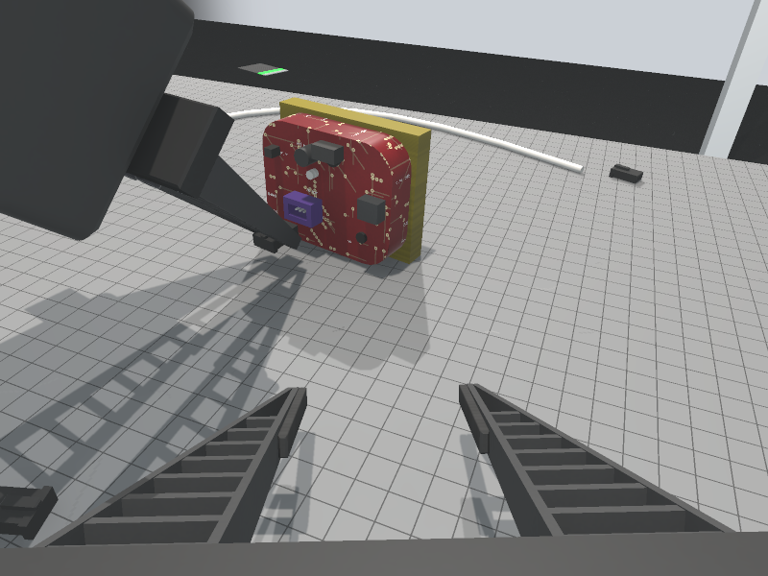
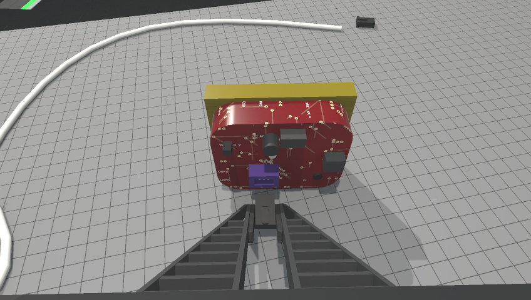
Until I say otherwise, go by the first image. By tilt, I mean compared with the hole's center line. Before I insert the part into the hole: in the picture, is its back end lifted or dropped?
Dropped
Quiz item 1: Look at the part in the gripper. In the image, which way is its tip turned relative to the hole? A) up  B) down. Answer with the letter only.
A
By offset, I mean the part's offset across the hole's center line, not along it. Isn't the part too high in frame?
No
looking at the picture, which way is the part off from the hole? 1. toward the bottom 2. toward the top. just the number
1
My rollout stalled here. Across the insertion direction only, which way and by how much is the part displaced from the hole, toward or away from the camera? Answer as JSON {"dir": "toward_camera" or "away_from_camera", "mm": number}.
{"dir": "away_from_camera", "mm": 2}
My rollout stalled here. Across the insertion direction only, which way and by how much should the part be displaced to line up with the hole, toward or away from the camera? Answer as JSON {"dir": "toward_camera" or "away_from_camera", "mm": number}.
{"dir": "toward_camera", "mm": 2}
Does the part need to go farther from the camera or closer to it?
Closer to the camera, by 2 mm.
